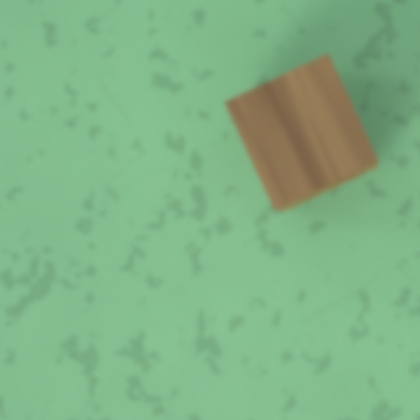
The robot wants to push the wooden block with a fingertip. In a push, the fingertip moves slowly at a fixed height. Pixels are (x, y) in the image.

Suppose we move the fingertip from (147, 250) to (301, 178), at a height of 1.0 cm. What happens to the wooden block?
It slides, and turns counterclockwise by about 30° (seen from above).
